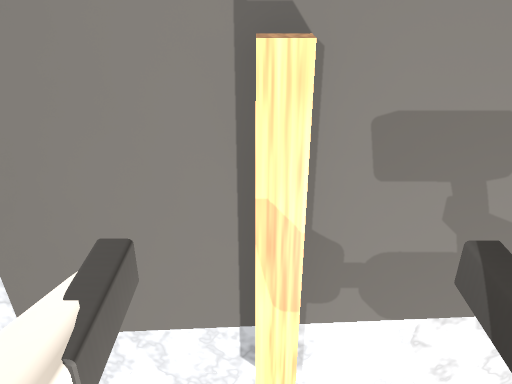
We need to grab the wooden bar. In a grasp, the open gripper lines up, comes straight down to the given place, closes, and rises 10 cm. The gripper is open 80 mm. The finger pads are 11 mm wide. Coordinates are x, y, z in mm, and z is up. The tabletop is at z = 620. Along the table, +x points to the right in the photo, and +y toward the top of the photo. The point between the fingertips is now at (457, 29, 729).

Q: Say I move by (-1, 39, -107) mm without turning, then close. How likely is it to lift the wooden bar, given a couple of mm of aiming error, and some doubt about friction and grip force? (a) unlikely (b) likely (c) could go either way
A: b
